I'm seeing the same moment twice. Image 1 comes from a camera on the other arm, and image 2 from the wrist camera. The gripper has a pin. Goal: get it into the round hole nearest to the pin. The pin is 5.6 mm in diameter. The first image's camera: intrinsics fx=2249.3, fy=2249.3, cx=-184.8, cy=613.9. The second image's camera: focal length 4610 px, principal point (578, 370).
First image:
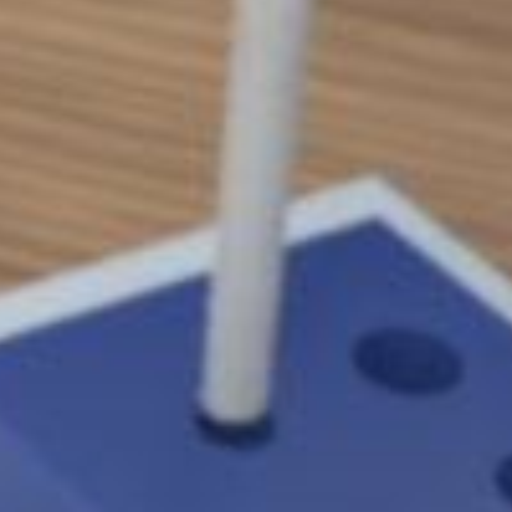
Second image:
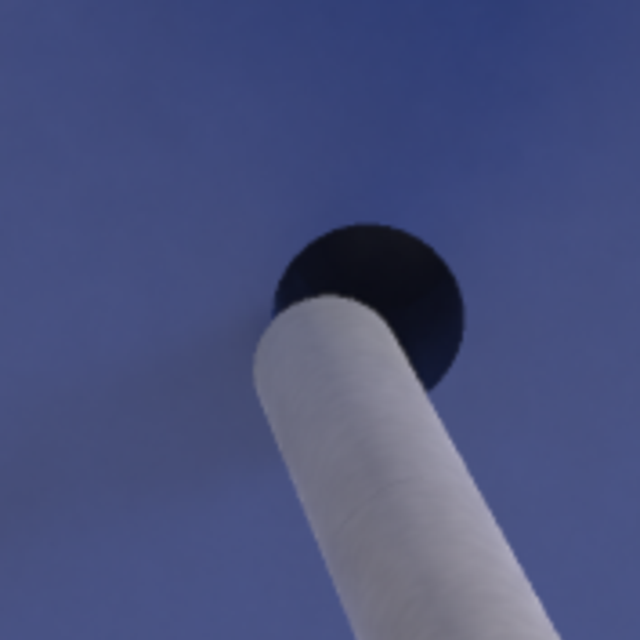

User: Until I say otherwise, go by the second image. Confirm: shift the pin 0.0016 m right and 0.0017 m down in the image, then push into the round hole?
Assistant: Not yet. That move goes the wrong way. Swing the pin's rear end 7° left, pivoting on its leading end. Move the pin 0.0016 m right and 0.0017 m up in the image. Then guide it straight in.
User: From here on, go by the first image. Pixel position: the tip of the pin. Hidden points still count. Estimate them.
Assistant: (234, 402)
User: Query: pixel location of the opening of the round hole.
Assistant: (235, 423)
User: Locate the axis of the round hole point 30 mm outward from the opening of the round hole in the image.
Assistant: (296, 132)
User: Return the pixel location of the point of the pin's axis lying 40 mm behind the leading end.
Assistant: (271, 23)
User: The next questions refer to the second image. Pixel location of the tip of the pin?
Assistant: (325, 366)
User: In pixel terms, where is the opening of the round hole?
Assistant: (368, 318)
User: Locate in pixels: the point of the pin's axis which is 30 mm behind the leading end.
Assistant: (430, 587)
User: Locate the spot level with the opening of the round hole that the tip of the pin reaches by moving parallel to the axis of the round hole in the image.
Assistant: (326, 363)
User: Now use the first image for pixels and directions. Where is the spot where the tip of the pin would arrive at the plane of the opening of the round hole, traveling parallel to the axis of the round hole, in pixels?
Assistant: (233, 406)
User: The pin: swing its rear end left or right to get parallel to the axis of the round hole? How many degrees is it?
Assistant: Right, 4°
